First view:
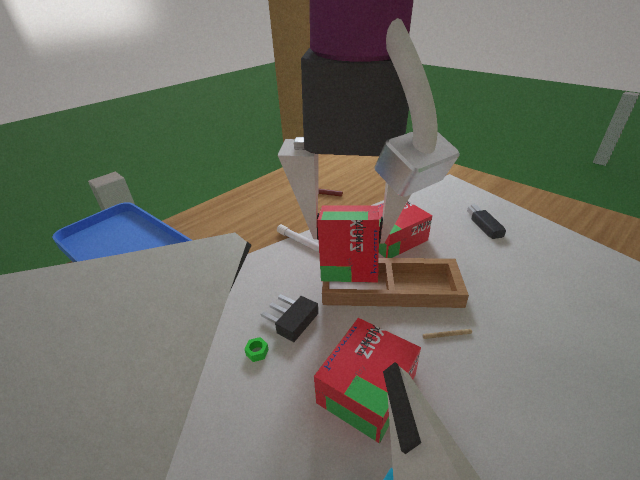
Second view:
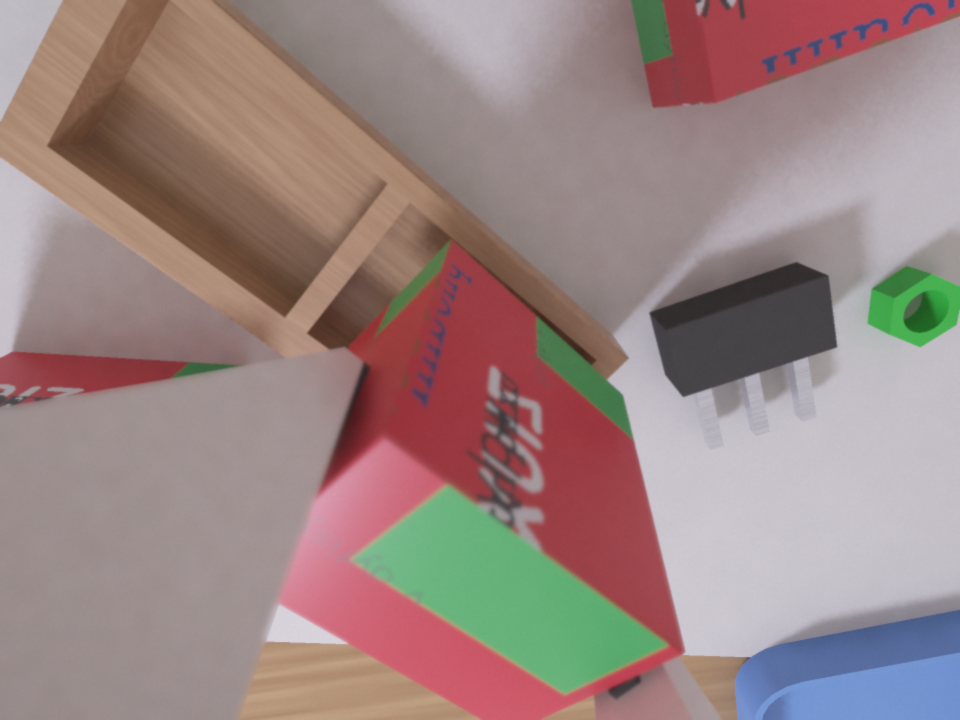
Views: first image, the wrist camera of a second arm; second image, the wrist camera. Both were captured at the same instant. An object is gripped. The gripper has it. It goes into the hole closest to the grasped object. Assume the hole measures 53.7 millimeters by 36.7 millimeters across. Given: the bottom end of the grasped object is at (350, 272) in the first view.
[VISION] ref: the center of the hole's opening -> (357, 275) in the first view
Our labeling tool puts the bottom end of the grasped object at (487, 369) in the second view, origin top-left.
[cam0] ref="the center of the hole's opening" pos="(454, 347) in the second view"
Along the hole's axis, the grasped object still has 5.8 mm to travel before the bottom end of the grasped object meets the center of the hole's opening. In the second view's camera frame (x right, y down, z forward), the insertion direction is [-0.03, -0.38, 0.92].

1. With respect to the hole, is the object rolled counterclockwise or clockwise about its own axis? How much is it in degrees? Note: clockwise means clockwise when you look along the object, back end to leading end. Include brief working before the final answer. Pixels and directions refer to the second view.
Across its leading end, its midline runs from (397, 294) to (566, 434)
Matched to the hole, that would run from (394, 297) to (569, 432)
So it's rolled about 3° clockwise
Answer: 3 degrees clockwise
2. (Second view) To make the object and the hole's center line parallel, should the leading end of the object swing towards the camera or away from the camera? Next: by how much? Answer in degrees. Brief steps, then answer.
If it were straight, the object would be seen about 24° from end-on
It's seen about 32° from end-on
Its back end leans 32 - 24 = 8° away from the camera, so its leading end points towards the camera
Answer: 8 degrees away
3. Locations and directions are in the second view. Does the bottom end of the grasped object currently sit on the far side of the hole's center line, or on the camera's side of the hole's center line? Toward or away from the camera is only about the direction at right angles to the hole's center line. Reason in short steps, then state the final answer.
The second view: leading end at (487, 369), hole at (454, 347)
The first view: leading end at (350, 272), hole at (357, 275)
Let g be the gap along the axis, d the offset away from the second view's camera, and s the offset to the right in the second view
s ≈ 7.1 mm
In the second view it looks 4.5 mm out along the axis: 0.36 g + 0.93 d - 0.07 s = 4.5
In the first view it looks 2.4 mm out along the axis: 0.74 g + 0.48 d - 0.47 s = 2.4
Solving: g = 5.7 mm, d = 3.2 mm
Answer: far side
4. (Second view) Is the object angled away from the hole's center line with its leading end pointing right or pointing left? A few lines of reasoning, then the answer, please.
Leading end at (487, 369)
50 mm back along its center line: (465, 557)
If it were straight, that would be at (502, 515)
The difference has a component of 38.0 px left
At about 7.21 px/mm, that's 38.0 / 7.21 = 5.3 mm
Its back end leans asin(5.3 / 50) = 6° that way, so its leading end points right
Answer: right
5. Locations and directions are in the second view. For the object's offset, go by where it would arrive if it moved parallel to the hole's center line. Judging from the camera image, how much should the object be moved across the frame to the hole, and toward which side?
7.1 mm toward the left
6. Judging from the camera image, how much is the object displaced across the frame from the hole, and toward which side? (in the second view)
7.1 mm toward the right
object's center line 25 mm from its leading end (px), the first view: (349, 248)
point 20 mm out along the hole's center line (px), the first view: (358, 258)
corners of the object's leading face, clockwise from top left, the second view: (451, 238), (622, 393), (515, 471), (350, 344)
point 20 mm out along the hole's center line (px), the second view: (452, 384)
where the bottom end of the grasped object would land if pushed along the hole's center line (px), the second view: (486, 358)
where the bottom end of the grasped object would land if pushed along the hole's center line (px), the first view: (349, 277)
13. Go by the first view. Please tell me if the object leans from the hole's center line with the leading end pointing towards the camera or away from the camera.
towards
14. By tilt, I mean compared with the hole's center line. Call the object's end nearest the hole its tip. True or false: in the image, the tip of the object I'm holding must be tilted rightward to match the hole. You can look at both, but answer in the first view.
False
